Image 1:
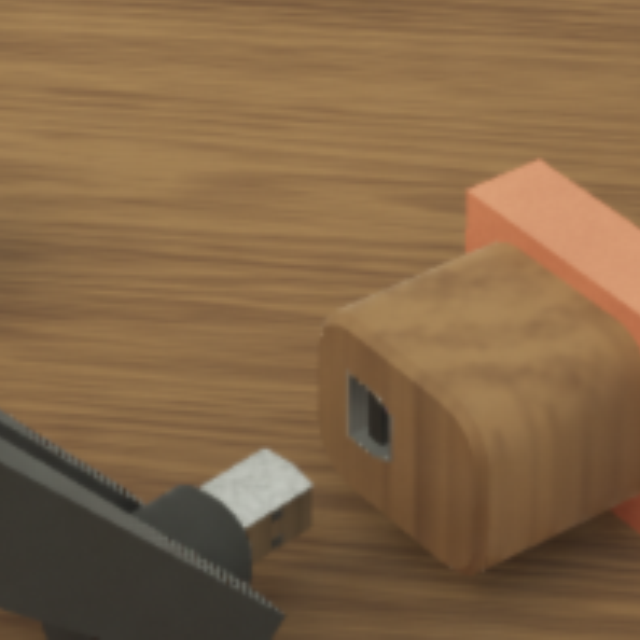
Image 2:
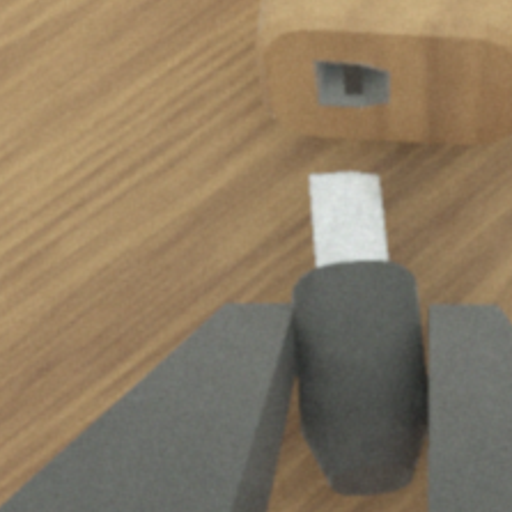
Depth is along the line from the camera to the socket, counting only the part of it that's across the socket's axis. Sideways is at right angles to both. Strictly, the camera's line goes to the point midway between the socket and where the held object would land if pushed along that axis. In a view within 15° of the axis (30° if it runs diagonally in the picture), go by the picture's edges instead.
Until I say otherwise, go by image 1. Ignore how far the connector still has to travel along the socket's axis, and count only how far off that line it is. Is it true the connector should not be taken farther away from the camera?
Yes

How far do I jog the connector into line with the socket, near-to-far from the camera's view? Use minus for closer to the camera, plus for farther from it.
-3.1 mm

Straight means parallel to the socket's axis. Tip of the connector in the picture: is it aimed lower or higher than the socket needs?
higher

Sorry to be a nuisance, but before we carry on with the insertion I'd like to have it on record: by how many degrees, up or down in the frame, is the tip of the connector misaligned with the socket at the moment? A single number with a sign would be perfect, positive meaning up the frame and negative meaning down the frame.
+6°

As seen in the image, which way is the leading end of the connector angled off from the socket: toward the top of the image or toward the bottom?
top

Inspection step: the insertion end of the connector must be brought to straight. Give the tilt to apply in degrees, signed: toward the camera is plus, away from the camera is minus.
8°

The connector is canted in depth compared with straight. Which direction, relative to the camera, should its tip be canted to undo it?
Toward the camera

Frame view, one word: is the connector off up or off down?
down
